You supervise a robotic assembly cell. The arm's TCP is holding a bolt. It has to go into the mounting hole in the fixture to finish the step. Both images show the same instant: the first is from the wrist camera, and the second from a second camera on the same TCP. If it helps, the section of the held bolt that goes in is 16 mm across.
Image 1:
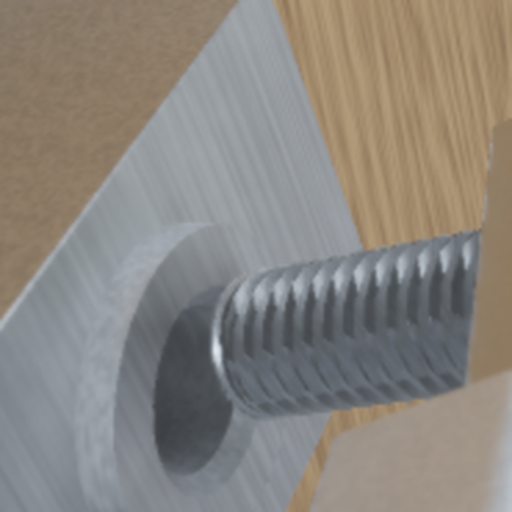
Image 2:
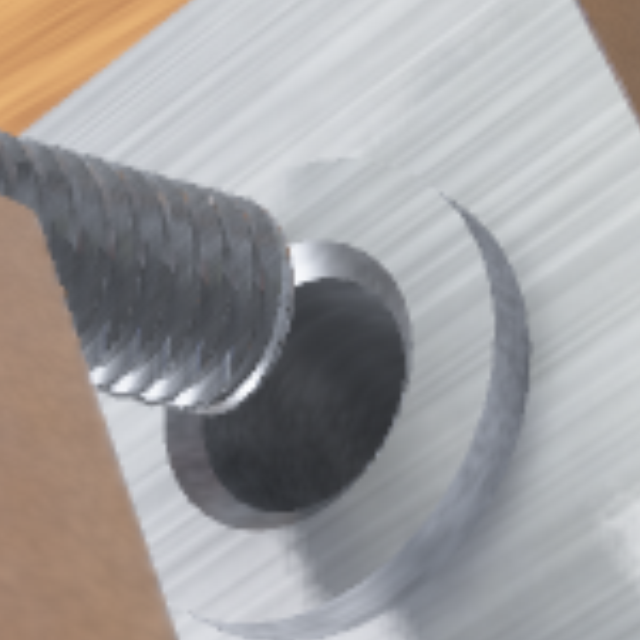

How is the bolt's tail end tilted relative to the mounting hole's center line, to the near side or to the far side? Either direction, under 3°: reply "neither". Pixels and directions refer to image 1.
Near side
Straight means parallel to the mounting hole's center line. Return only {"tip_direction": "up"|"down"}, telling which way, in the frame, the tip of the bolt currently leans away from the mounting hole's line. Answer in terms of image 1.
{"tip_direction": "down"}
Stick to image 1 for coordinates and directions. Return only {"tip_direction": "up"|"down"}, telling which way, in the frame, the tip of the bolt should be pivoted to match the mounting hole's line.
{"tip_direction": "up"}
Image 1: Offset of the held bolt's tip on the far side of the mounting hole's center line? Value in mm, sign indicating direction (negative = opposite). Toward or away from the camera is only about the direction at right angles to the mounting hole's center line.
3
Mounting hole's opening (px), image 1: [211, 389]
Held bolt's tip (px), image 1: [258, 344]
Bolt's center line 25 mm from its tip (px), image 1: [451, 314]
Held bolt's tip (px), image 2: [229, 308]
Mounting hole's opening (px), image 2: [284, 382]
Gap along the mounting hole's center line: 3 mm
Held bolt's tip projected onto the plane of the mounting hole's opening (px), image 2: [254, 324]
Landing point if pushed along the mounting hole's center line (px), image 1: [233, 343]
